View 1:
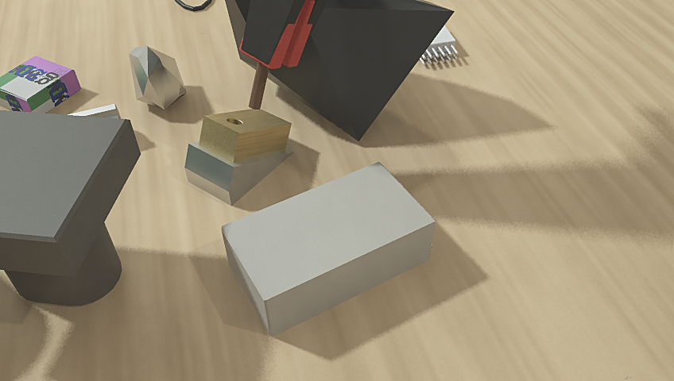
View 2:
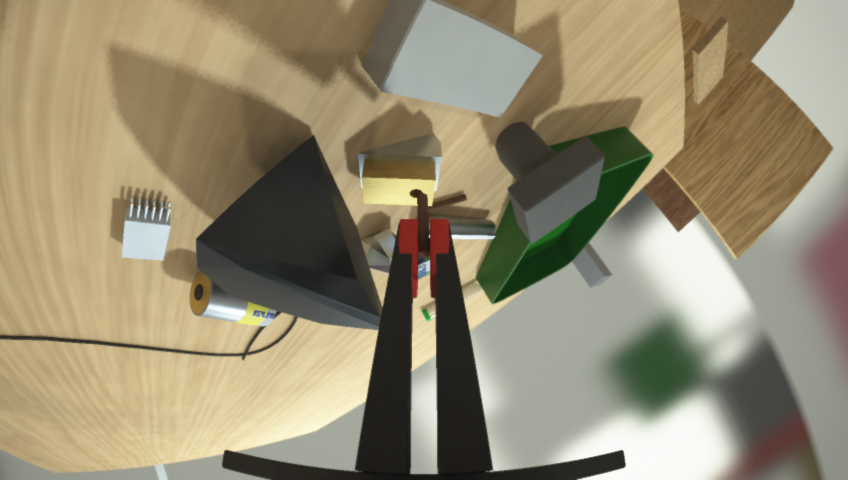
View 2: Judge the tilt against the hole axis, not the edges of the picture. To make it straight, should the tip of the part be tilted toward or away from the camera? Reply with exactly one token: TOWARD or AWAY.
TOWARD
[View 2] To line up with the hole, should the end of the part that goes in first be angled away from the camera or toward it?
toward
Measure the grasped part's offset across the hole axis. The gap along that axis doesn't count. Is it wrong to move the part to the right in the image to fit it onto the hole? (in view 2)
Yes
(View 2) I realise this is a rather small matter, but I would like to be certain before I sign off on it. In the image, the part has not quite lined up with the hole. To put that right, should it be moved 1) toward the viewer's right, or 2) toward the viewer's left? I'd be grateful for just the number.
2
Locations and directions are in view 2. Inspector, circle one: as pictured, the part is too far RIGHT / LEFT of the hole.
Right
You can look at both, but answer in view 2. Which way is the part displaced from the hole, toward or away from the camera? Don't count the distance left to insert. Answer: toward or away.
toward
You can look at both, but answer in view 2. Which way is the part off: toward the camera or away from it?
Toward the camera, 10 mm.
